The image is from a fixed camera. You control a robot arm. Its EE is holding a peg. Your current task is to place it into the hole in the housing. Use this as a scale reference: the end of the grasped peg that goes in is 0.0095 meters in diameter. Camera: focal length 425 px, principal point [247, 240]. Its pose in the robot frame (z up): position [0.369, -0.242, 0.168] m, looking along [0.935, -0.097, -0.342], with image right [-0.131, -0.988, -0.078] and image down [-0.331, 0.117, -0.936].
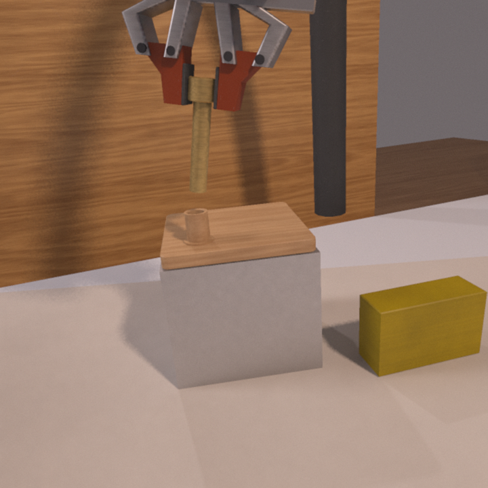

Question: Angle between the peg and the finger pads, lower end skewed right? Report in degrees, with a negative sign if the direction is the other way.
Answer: 0

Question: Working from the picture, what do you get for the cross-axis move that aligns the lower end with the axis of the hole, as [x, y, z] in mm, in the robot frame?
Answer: [1.9, 2.7, 0.0]

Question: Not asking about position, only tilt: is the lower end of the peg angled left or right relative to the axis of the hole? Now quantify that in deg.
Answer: left, 9°

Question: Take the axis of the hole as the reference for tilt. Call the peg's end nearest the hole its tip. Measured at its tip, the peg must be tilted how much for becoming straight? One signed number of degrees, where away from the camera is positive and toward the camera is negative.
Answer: -3°

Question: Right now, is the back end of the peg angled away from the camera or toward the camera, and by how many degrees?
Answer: Toward the camera, 3 degrees

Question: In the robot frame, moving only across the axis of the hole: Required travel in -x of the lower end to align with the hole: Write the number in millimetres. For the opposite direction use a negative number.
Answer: -1.9

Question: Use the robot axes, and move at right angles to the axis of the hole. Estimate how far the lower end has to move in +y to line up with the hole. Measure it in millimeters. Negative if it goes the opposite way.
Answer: 2.7

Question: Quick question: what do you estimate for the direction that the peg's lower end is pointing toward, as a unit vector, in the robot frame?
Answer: [0.05, 0.17, -0.98]
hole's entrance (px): [195, 211]
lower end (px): [197, 190]
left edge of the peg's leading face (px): [189, 190]
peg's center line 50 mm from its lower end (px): [202, 95]
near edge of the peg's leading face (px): [198, 192]
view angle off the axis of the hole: 75°
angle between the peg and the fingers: 0°
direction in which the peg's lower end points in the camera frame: [-0.09, 0.92, 0.37]
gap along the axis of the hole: 12.3 mm
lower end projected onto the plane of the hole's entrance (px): [200, 211]
